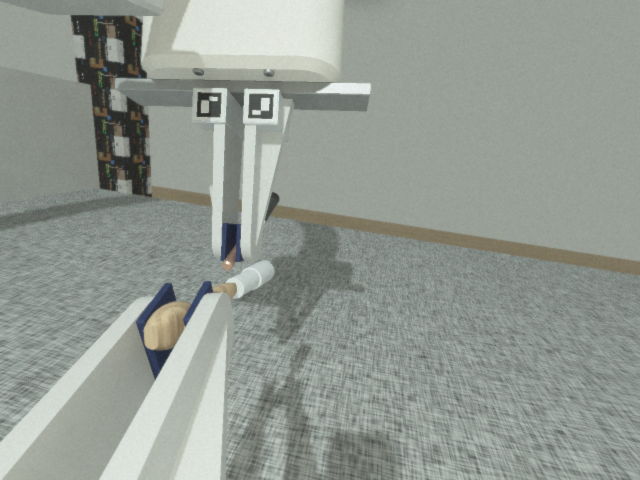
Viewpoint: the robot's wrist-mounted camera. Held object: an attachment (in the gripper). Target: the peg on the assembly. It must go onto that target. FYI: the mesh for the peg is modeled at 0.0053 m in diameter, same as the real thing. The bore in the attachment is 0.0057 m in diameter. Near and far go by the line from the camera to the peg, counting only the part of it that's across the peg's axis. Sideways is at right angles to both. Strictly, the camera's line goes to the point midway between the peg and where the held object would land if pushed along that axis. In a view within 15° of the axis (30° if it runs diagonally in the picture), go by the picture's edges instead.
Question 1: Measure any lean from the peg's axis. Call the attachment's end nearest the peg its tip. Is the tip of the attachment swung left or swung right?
It's swung right.

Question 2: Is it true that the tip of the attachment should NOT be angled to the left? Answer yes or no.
no

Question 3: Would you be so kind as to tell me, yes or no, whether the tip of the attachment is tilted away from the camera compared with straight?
Yes

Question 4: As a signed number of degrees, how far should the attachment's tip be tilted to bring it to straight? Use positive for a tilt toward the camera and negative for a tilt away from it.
+11.2°

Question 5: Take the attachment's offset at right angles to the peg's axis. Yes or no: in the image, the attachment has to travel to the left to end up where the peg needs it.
Yes
